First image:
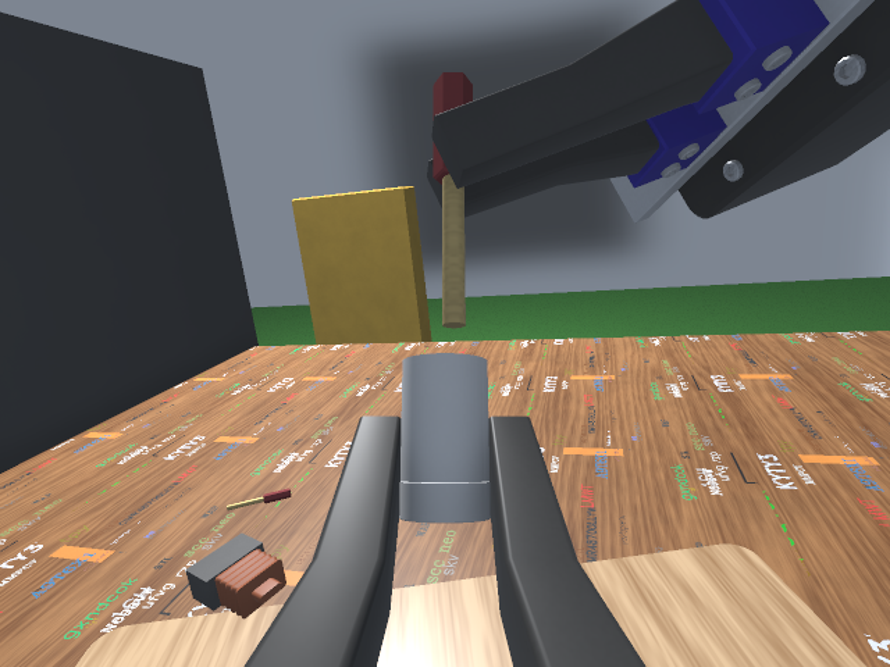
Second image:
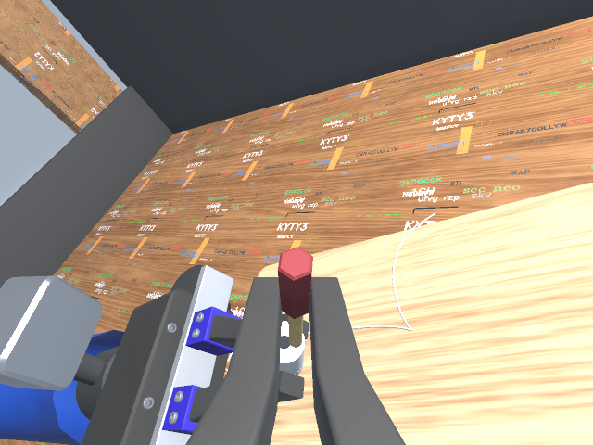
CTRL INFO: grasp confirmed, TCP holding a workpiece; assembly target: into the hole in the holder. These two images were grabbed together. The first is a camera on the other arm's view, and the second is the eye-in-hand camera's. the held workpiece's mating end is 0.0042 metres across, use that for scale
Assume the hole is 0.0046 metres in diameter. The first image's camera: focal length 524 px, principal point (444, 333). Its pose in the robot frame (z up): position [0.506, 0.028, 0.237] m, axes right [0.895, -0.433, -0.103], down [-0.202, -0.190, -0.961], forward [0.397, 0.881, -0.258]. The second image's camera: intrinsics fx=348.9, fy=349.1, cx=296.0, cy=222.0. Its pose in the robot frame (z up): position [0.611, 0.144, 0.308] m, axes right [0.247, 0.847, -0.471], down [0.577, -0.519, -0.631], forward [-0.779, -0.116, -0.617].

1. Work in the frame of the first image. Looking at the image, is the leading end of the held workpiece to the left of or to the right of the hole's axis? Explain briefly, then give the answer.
Tip at (454, 325), hole at (445, 361)
Gap along the axis ≈ 7.5 mm
Pushed straight in, it lands at (454, 366)
Its miss has a component of 9.2 px right
Scale that way ≈ 5.77 px/mm
Offset = 9.2 / 5.77 = 1.6 mm
=> Right
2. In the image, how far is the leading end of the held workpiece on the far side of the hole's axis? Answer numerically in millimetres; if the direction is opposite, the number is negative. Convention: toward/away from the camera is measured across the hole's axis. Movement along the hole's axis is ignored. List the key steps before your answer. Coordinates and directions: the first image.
The first image: tip at (454, 325), hole at (445, 361)
The second image: tip at (295, 340), hole at (284, 341)
Let g be the gap along the axis, d the offset away from the first image's camera, and s the offset to the right in the first image
s ≈ 1.6 mm
In the first image it looks 6.6 mm out along the axis: 0.98 g - 0.19 d = 6.6
In the second image it looks 3.8 mm across the axis (right is positive): 0.98 d - 0.21 s = 3.8
Solving: g = 7.6 mm, d = 4.2 mm
=> 4.2
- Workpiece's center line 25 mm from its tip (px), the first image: (453, 199)
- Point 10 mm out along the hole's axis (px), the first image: (445, 305)
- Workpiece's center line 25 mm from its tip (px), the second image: (295, 311)
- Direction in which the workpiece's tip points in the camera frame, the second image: [0.00, 0.59, 0.81]
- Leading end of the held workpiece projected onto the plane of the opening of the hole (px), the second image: (295, 347)
